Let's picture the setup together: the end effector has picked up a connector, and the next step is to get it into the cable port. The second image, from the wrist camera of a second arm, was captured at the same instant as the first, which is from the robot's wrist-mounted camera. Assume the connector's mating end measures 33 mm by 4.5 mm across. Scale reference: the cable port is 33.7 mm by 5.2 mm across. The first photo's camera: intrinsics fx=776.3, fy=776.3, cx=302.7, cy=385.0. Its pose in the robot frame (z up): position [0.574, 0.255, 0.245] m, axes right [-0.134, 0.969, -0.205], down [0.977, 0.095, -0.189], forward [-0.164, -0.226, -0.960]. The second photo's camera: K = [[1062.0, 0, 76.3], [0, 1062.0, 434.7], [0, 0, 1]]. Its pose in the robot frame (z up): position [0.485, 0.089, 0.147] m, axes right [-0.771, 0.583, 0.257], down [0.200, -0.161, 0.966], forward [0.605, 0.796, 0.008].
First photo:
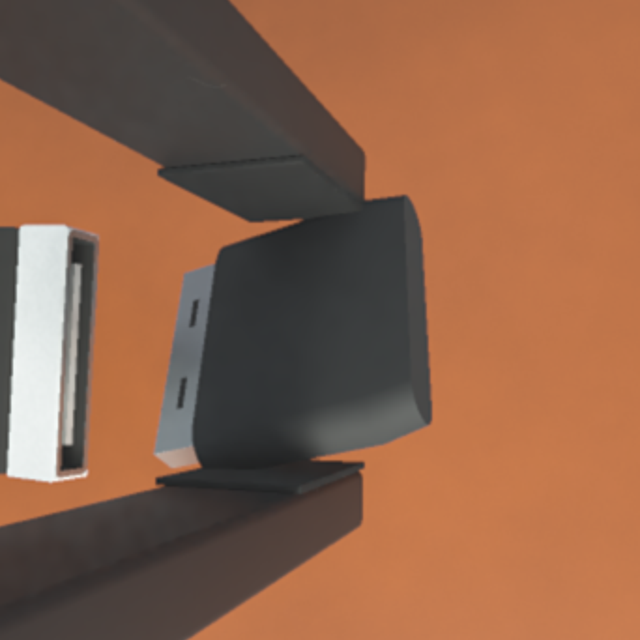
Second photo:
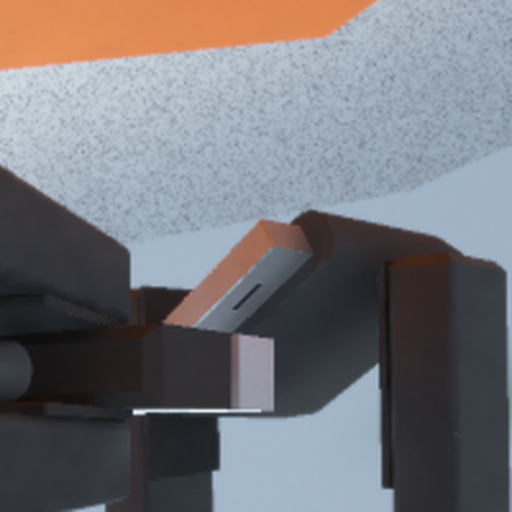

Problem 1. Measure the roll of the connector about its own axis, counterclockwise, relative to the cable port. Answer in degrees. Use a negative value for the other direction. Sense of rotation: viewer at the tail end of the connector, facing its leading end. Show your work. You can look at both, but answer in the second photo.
Across its leading end, its midline runs from (181, 301) to (192, 329)
Matched to the cable port, that would run from (187, 297) to (186, 332)
So it's rolled about 31° clockwise
=> -31
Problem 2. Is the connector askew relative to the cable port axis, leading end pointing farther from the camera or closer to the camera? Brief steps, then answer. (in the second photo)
Leading end at (186, 315)
30 mm back along its center line: (339, 332)
If it were straight, that would be at (292, 332)
The difference has a component of 50.2 px closer to the camera
At about 6.15 px/mm, that's 50.2 / 6.15 = 8.2 mm
Its tail end leans asin(8.2 / 30) = 16° that way, so its leading end points farther from the camera
=> Farther
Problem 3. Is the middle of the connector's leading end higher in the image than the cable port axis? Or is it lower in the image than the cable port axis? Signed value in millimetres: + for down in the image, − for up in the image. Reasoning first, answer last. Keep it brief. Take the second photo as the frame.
Leading end at (186, 315), cable port at (140, 380)
Gap along the axis ≈ 11.4 mm
Pushed straight in, it lands at (136, 306)
Its miss has a component of 72.9 px up in the image
Scale that way ≈ 8.26 px/mm
Offset = 72.9 / 8.26 = 8.8 mm
=> -8.8
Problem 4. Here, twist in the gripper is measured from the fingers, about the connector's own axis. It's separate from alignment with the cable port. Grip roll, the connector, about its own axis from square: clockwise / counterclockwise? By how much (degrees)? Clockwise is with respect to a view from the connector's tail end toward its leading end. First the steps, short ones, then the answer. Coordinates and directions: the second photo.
Across its leading end, its midline runs from (181, 301) to (192, 329)
Square in the fingers, that would run from (187, 297) to (186, 332)
So it's rolled about 31° clockwise
=> Clockwise, 31 degrees
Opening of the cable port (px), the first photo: (77, 355)
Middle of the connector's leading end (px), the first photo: (177, 364)
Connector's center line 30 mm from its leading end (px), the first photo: (361, 316)
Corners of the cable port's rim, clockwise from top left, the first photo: (72, 236), (95, 242), (83, 468), (59, 471)
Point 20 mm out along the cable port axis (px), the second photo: (224, 386)
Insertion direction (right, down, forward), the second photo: [-0.62, 0.00, -0.79]
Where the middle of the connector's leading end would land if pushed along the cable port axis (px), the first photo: (114, 361)
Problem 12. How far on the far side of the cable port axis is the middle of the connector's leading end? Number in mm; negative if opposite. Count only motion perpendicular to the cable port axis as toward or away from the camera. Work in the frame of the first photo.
9.0
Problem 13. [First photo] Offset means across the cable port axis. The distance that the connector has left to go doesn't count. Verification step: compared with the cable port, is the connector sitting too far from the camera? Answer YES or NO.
YES
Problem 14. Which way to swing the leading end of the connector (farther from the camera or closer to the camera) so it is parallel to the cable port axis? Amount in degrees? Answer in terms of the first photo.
Closer, 1 degree
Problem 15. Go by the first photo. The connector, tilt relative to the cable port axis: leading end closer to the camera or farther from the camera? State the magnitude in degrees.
Farther, 1 degree
